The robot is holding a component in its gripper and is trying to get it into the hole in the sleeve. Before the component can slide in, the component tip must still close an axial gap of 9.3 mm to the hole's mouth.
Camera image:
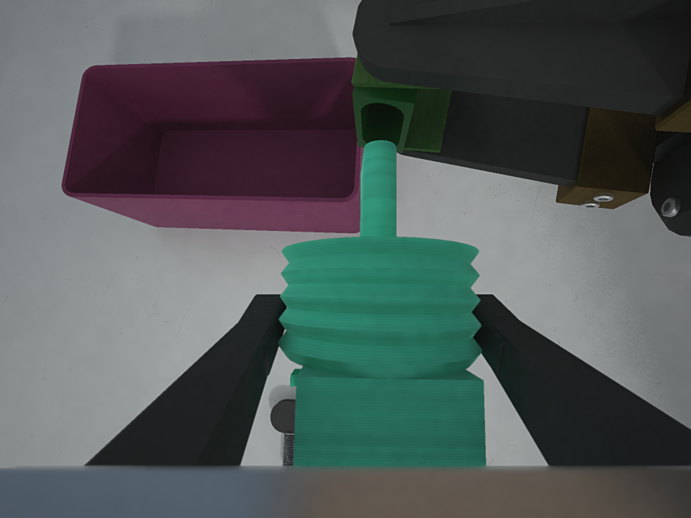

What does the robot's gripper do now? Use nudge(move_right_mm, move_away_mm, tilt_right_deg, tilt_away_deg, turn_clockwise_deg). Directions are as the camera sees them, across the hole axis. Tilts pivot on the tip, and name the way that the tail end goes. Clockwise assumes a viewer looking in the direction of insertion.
nudge(-0.5, 1.2, -10, 4, -4)
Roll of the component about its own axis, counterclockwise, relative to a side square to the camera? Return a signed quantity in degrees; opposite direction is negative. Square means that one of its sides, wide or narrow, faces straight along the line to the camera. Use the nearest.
-5.4
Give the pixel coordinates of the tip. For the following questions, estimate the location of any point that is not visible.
(377, 159)
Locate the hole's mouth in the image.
(381, 128)
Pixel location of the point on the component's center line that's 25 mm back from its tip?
(376, 249)
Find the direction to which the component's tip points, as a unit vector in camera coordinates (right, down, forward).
[0.02, -0.99, 0.11]
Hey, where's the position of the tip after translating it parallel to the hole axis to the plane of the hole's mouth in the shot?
(383, 127)
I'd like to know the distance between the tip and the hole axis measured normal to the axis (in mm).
1.3
